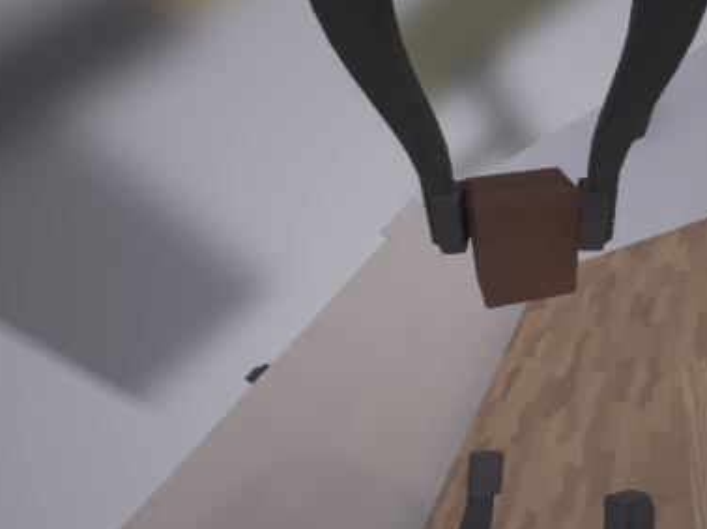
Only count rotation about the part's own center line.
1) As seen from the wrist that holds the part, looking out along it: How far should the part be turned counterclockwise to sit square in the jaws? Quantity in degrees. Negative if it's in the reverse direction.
-16
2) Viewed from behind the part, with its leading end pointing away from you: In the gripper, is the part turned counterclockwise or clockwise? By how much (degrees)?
Counterclockwise, 16°
